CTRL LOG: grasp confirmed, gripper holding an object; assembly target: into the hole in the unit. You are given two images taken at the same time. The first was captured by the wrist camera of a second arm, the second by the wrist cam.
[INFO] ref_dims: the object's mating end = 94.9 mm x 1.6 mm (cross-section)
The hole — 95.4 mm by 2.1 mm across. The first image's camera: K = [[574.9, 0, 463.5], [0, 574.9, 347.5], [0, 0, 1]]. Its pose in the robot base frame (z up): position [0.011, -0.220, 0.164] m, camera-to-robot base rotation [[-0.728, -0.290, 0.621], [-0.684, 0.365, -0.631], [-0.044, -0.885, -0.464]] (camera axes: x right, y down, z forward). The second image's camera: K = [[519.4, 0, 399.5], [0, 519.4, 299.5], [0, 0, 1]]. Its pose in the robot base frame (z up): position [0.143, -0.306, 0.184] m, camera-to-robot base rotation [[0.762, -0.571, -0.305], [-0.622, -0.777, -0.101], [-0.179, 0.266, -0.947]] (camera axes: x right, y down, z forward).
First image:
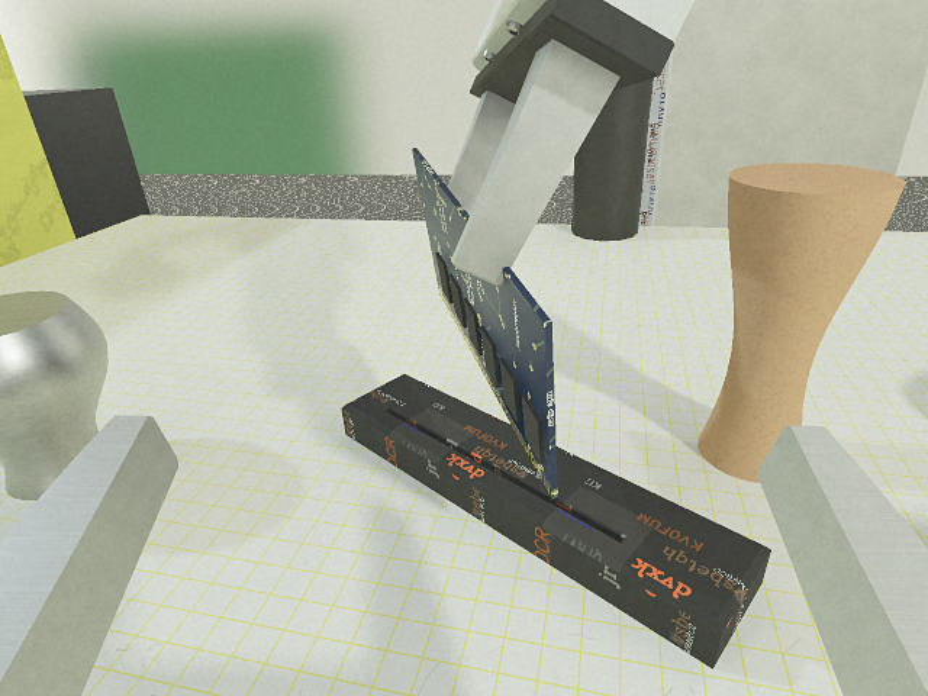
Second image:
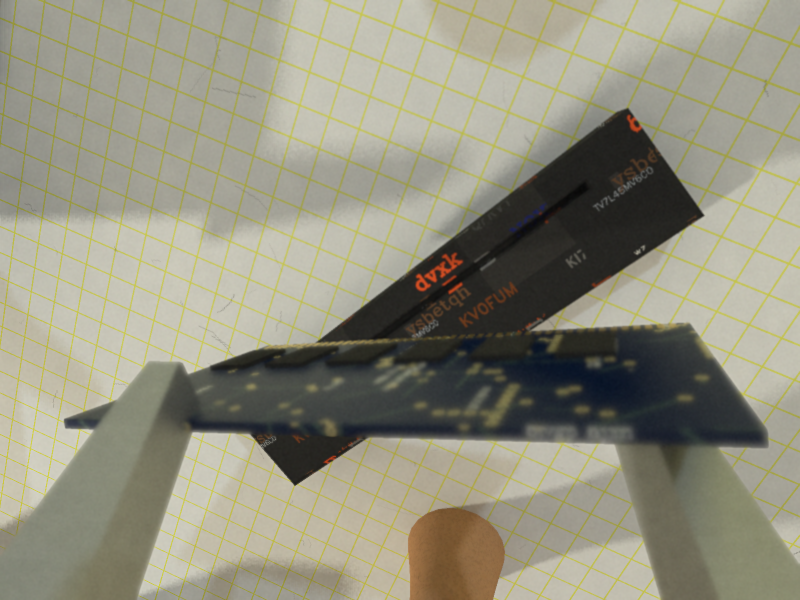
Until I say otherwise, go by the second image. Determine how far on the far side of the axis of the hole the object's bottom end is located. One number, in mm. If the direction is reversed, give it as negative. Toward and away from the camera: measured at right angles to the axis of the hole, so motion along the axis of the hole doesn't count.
0.0

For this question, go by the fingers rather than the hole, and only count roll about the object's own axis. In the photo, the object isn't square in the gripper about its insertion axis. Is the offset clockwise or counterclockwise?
Counterclockwise

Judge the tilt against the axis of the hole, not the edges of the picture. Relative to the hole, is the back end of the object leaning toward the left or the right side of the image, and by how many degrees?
Toward the left side, 13 degrees

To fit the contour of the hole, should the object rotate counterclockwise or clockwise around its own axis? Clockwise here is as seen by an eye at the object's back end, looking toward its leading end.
counterclockwise

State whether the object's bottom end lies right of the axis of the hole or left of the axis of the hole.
right

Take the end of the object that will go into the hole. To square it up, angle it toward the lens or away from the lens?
Toward the lens

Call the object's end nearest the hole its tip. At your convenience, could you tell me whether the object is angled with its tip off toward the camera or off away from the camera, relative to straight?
Away
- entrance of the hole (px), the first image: [486, 463]
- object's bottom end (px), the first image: [486, 375]
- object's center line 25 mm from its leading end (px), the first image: [477, 308]
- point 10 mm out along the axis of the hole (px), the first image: [485, 437]
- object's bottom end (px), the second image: [444, 339]
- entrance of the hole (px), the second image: [436, 296]
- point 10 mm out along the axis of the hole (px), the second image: [431, 306]
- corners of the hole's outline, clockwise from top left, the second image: [314, 380], [578, 186], [583, 193], [319, 386]
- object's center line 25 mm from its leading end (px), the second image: [402, 369]
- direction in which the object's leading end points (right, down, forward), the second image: [0.38, -0.14, 0.91]
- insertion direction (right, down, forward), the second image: [0.18, -0.27, 0.95]
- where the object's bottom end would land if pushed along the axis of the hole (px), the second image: [455, 303]
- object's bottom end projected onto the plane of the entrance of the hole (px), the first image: [488, 452]

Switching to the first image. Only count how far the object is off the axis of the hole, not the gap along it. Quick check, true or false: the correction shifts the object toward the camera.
True

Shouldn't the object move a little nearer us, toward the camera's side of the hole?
Yes

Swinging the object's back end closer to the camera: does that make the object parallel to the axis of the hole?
no

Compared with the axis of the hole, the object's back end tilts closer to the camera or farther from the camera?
closer
